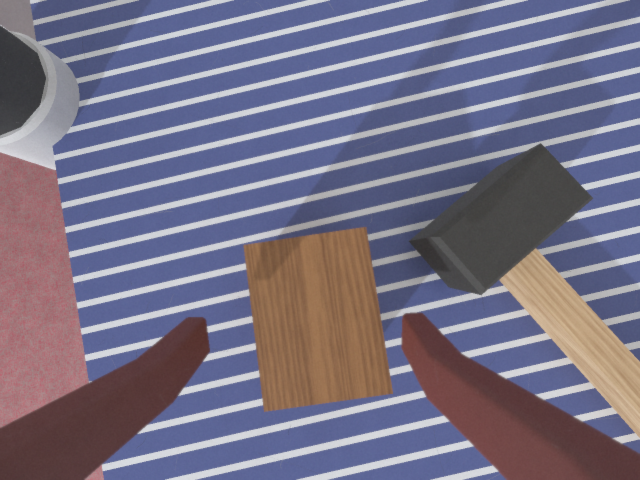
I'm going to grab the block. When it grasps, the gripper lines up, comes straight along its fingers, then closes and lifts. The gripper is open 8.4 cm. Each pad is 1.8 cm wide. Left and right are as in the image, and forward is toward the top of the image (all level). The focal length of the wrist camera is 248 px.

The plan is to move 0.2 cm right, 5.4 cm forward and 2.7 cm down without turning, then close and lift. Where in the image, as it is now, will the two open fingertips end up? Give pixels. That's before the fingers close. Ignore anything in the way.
(237, 222) and (387, 218)

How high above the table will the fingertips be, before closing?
5.0 cm

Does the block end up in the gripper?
No.

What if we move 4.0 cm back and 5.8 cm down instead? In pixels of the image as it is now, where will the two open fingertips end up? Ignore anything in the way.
(247, 370) and (375, 368)

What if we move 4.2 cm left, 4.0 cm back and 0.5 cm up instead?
(96, 440) and (302, 438)

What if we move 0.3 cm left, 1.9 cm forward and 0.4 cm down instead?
(207, 291) and (392, 287)
